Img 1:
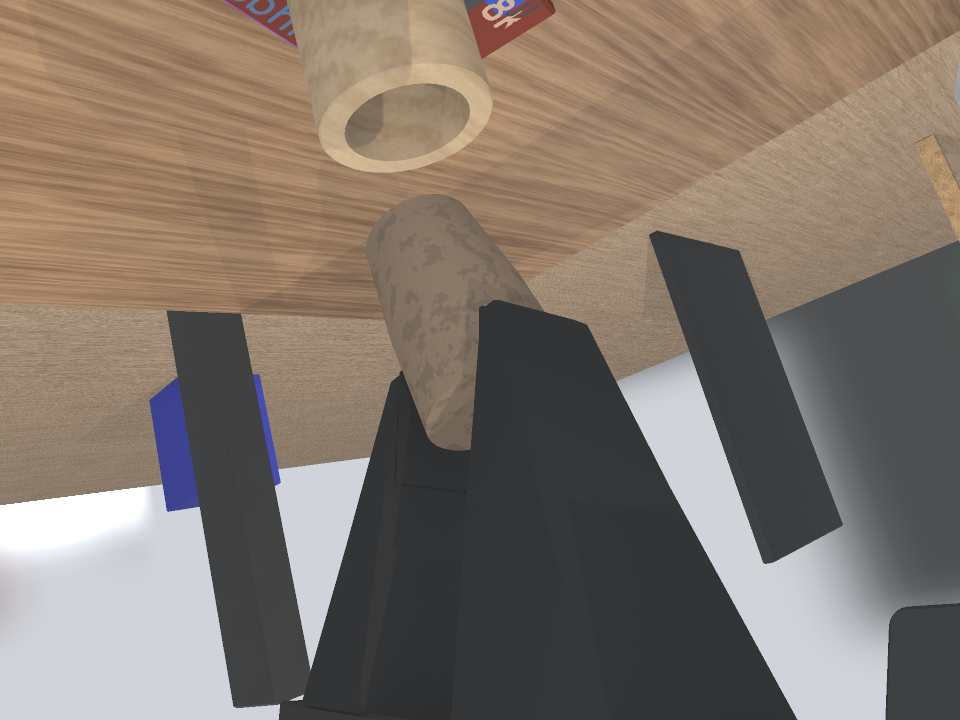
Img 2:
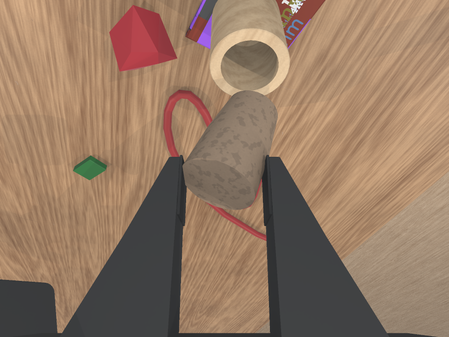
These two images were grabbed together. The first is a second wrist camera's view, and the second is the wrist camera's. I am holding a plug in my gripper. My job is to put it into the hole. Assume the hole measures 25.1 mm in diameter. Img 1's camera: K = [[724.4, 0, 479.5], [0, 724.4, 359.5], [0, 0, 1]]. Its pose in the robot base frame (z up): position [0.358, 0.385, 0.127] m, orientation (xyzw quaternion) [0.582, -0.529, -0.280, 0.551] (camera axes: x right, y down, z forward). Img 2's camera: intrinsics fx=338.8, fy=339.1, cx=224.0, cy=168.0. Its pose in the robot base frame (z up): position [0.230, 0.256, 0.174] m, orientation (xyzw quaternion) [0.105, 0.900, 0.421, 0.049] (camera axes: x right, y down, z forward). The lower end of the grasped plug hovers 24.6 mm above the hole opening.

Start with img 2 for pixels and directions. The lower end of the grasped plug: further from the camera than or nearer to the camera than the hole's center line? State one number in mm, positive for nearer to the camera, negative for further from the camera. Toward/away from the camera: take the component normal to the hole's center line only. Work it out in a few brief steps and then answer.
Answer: Img 2: leading end at (252, 111), hole at (249, 67)
Img 1: leading end at (419, 238), hole at (408, 125)
Let g be the gap along the axis, d the offset away from img 2's camera, and s the offset to the right in img 2
s ≈ -0.3 mm
In img 2 it looks 17.0 mm out along the axis: 0.55 g + 0.83 d = 17.0
In img 1 it looks 19.6 mm out along the axis: 0.84 g - 0.24 d + 0.48 s = 19.6
Solving: g = 24.7 mm, d = 4.1 mm
Final answer: -4.1
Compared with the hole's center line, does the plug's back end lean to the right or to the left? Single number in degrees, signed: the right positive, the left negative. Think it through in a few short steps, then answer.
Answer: Leading end at (252, 111)
30 mm back along its center line: (225, 167)
If it were straight, that would be at (257, 170)
The difference has a component of 31.1 px to the left
At about 2.93 px/mm, that's 31.1 / 2.93 = 10.6 mm
Its back end leans asin(10.6 / 30) = 21° that way, so its leading end points to the right
Final answer: -21
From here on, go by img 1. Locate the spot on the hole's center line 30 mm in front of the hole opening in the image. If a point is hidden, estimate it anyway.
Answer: (446, 264)
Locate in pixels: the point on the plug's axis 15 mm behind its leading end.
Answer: (449, 296)
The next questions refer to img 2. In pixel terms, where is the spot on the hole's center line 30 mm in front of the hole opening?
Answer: (253, 113)
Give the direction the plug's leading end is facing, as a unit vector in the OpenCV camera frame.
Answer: [0.35, -0.73, 0.58]
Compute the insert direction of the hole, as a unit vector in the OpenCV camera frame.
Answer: [0.00, -0.77, 0.64]
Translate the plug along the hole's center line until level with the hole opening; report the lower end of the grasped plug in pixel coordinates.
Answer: (249, 75)
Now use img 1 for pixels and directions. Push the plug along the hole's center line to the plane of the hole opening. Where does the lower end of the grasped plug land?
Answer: (389, 124)
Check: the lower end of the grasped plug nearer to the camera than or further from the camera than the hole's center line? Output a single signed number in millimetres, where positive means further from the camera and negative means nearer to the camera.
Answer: -2.0
